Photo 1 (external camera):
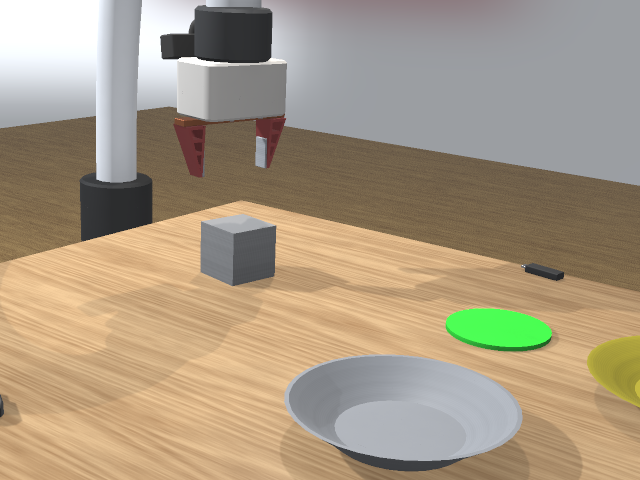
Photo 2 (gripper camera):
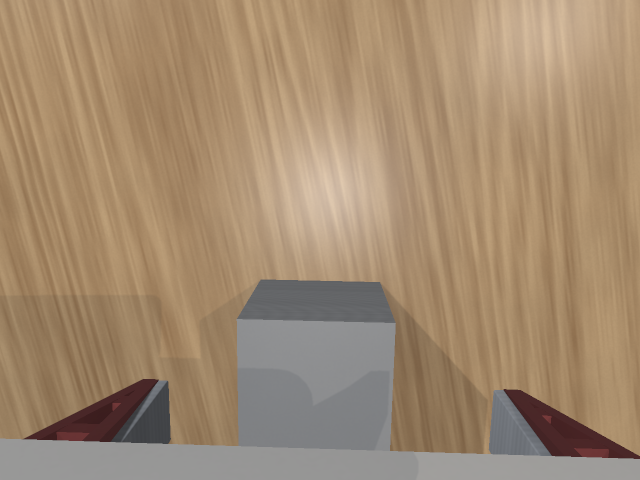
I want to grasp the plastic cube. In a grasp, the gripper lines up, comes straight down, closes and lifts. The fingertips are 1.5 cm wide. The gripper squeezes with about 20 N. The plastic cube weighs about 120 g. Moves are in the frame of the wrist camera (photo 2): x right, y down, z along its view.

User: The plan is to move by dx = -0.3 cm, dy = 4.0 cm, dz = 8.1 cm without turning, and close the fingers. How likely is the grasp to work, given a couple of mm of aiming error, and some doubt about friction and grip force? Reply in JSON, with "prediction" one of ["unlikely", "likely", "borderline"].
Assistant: {"prediction": "borderline"}

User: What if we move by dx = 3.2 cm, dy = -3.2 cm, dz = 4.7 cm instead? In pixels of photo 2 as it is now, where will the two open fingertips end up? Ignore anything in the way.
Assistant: (313, 260) and (535, 265)

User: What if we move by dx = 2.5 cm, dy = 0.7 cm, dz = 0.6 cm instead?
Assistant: (284, 428) and (587, 437)
